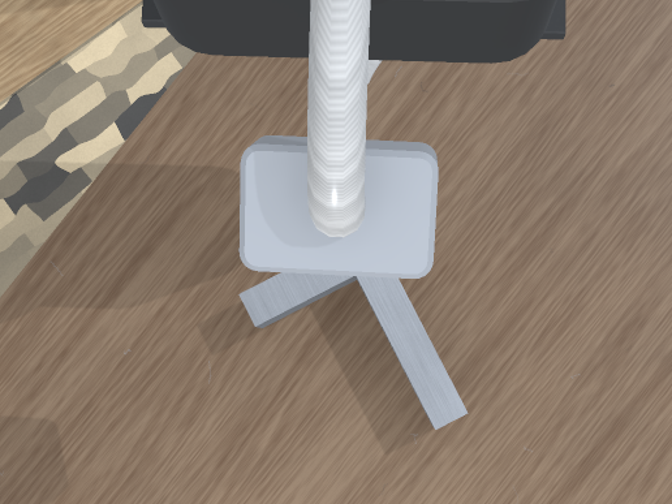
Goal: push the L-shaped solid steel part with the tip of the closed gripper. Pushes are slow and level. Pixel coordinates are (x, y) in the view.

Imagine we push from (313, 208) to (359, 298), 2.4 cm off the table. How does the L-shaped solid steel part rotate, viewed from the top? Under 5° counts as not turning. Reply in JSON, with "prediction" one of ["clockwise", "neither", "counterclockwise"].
{"prediction": "neither"}

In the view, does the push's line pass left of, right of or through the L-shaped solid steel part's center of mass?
Through it

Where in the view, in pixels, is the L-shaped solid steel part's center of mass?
(366, 313)

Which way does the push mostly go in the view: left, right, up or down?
down
